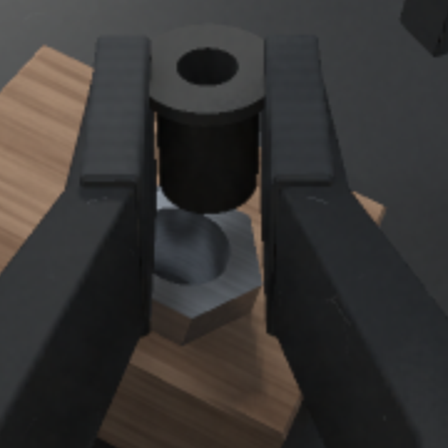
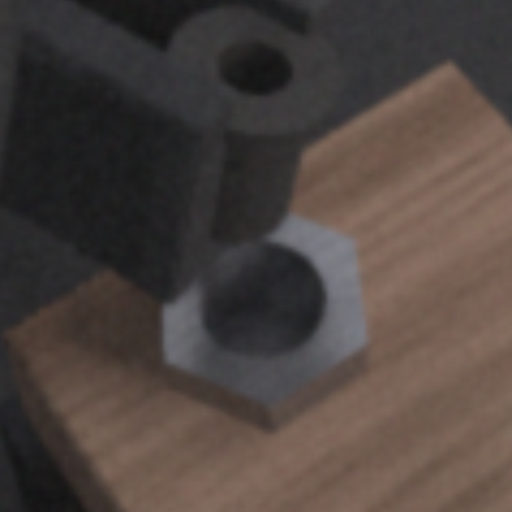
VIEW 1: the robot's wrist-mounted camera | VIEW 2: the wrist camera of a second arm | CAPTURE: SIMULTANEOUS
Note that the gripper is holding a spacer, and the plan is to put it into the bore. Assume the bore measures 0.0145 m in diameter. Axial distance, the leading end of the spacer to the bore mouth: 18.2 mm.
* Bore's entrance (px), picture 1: [182, 245]
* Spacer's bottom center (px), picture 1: [208, 179]
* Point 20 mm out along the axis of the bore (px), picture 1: [214, 150]
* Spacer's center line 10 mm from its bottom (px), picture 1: [207, 121]
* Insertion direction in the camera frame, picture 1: [-0.22, 0.70, 0.68]
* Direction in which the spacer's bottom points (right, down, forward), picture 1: [0.01, 0.76, 0.65]
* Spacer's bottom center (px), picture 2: [229, 194]
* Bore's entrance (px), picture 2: [262, 298]
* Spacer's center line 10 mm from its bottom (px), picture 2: [242, 129]
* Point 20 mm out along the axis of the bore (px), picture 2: [256, 204]
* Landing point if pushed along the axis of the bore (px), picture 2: [236, 280]
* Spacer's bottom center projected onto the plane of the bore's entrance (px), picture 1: [179, 264]
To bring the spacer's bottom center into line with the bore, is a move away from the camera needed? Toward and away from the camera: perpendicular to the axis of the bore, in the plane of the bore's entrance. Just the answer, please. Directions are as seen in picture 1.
Yes
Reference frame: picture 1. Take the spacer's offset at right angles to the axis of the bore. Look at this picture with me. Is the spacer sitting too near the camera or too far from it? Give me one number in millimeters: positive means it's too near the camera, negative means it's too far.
+3.7 mm
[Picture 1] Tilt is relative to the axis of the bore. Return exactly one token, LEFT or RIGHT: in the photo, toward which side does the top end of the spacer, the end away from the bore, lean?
LEFT
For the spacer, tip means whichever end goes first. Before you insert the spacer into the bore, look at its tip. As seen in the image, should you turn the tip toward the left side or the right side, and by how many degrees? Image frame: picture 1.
The left side, 14 degrees
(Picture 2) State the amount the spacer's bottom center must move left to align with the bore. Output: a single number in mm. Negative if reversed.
-2.8
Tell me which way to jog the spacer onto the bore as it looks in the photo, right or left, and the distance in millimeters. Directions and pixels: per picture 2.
Right, 2.8 millimeters
